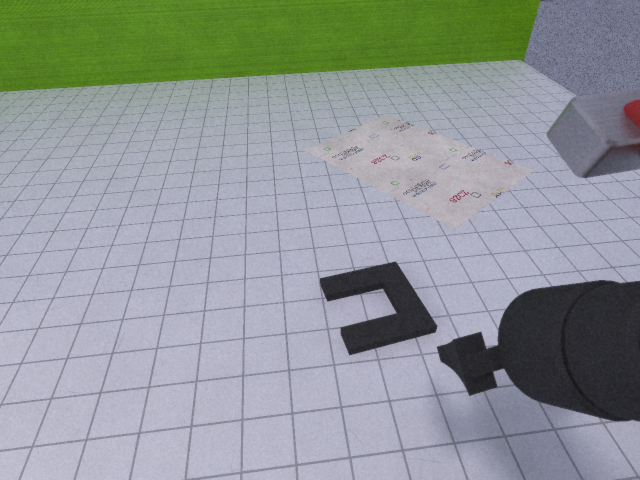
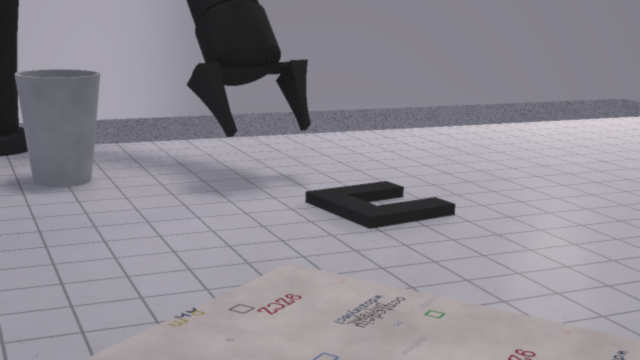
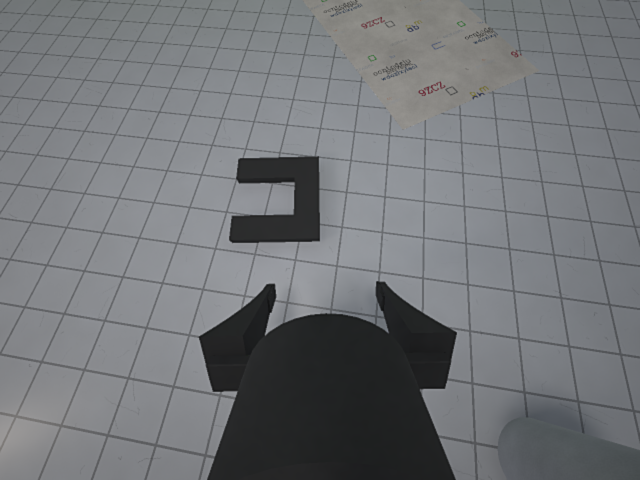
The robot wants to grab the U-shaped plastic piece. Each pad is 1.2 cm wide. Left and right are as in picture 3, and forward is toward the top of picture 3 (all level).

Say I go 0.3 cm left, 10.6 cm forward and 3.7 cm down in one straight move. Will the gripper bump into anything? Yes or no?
No
